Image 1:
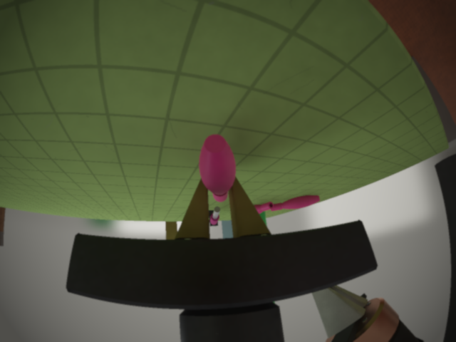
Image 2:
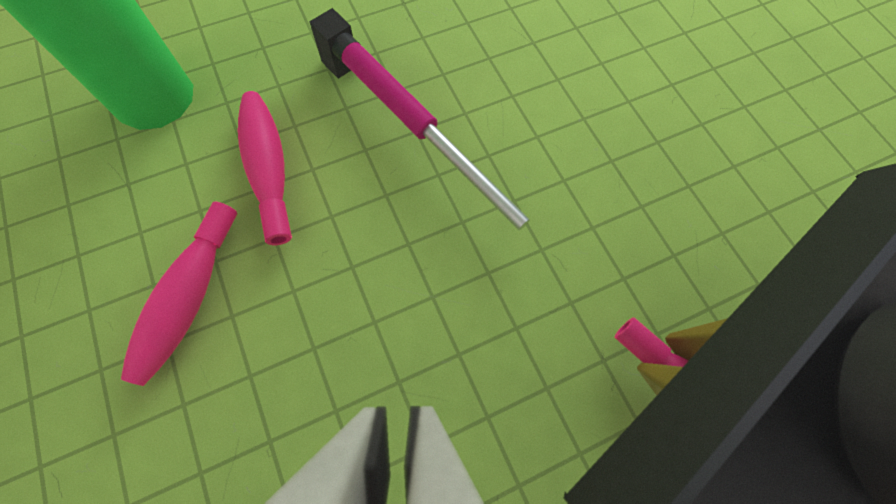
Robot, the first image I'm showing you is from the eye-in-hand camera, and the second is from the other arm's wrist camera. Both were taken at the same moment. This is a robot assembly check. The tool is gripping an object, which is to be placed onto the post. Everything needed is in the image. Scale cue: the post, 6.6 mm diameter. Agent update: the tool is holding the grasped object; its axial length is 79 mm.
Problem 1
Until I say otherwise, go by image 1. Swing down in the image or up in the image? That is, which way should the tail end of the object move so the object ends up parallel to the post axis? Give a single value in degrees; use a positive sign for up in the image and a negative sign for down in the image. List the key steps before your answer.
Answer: Leading end at (220,194)
50 mm back along its center line: (217,171)
If it were straight, that would be at (226,172)
The difference has a component of 1.3 px up in the image
At about 1.79 px/mm, that's 1.3 / 1.79 = 0.7 mm
Its tail end leans asin(0.7 / 50) = 1° that way, so its leading end points down in the image
Answer: -1
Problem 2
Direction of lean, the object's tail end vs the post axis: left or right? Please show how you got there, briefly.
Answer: Leading end at (220,194)
50 mm back along its center line: (217,171)
If it were straight, that would be at (226,172)
The difference has a component of 8.5 px left
At about 1.91 px/mm, that's 8.5 / 1.91 = 4.5 mm
Its tail end leans asin(4.5 / 50) = 5° that way, so its leading end points right
Answer: Left
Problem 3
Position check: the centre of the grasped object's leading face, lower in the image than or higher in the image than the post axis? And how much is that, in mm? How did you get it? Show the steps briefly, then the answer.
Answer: Leading end at (220,194), post at (217,209)
Gap along the axis ≈ 57.2 mm
Pushed straight on, it lands at (217,207)
Its miss has a component of 1.8 px up in the image
Scale that way ≈ 0.94 px/mm
Offset = 1.8 / 0.94 = 1.9 mm
Answer: Higher, 1.9 mm
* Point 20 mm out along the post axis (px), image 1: (218,206)
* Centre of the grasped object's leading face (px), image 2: (624,327)
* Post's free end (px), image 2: (524,225)
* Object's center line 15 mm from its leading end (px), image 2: (654,354)
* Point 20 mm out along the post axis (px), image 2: (558,258)
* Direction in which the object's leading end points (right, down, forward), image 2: [-0.72, -0.66, 0.21]
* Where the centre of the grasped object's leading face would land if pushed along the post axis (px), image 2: (523,226)
